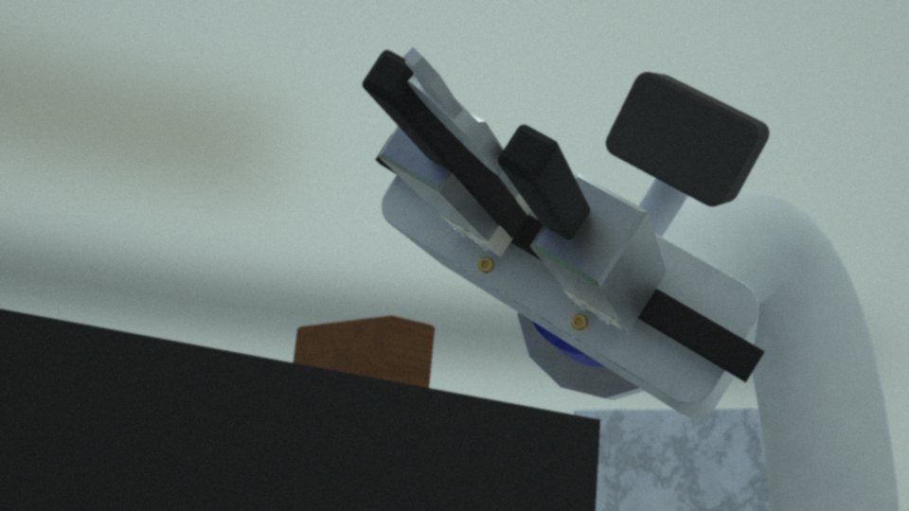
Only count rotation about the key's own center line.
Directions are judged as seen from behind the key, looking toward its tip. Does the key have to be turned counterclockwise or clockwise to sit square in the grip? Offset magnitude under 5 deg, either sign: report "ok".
Clockwise
